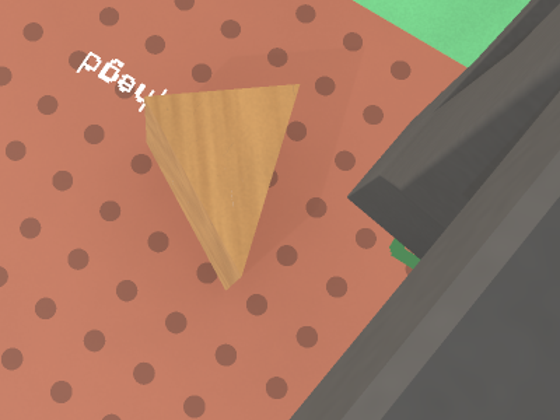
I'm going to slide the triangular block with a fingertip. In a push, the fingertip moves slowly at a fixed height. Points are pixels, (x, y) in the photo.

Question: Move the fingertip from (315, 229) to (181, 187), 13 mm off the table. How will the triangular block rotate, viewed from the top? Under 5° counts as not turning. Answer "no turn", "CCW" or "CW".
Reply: CW
